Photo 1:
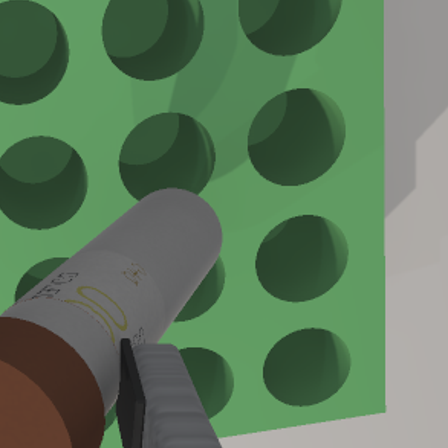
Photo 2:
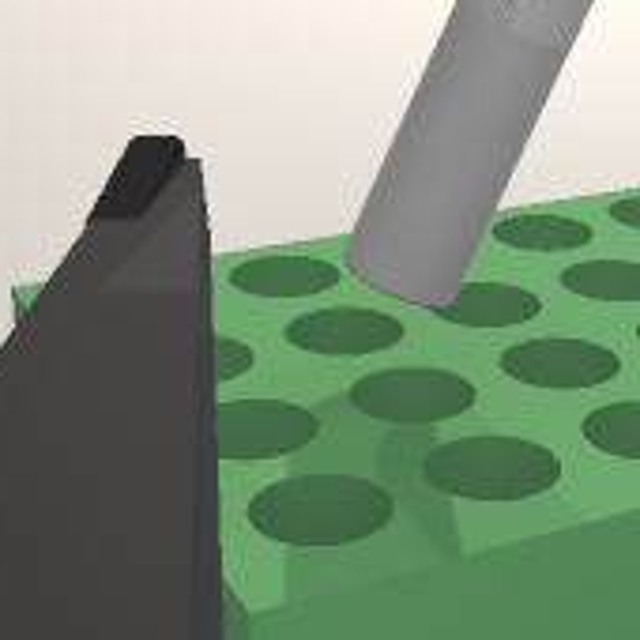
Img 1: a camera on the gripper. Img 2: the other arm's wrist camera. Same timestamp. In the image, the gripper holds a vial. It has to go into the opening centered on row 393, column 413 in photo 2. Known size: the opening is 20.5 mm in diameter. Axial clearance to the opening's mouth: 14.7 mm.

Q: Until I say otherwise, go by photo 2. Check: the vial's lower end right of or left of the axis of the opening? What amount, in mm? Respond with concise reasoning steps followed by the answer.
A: Tip at [395, 282], opening at [413, 393]
Gap along the axis ≈ 14.7 mm
Pushed straight in, it lands at [395, 363]
Its miss has a component of 18.3 px left
Scale that way ≈ 6.15 px/mm
Offset = 18.3 / 6.15 = 3.0 mm
=> Left, 3.0 mm
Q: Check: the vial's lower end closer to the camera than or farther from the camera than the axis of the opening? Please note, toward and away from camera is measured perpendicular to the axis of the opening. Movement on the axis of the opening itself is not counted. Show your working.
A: Photo 2: tip at [395, 282], opening at [413, 393]
Photo 1: tip at [174, 235], opening at [166, 161]
Let g be the gap along the axis, d the offset away from photo 2's camera, and s the offset to the right in photo 2
s ≈ -3.0 mm
In photo 2 it looks 18.3 mm out along the axis: 0.9 g + 0.44 d = 18.3
In photo 1 it looks -7.8 mm across the axis (right is positive): -0.82 d - 0.57 s = -7.8
Solving: g = 14.7 mm, d = 11.6 mm
=> Farther
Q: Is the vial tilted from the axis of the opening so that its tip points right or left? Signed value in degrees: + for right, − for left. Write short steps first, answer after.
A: Tip at [395, 282]
30 mm back along its center line: [470, 118]
If it were straight, that would be at [396, 107]
The difference has a component of 74.4 px right
At about 6.31 px/mm, that's 74.4 / 6.31 = 11.8 mm
Its back end leans asin(11.8 / 30) = 23° that way, so its tip points left
=> -23
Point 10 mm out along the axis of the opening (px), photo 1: [175, 172]
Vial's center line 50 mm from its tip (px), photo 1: [97, 316]
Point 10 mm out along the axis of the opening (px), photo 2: [413, 337]
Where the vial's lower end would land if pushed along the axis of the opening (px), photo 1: [162, 215]
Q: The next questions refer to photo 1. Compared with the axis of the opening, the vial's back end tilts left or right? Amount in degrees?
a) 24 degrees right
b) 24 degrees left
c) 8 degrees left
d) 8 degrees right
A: b
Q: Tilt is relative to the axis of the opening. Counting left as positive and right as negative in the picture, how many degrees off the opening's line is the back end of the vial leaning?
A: 24°
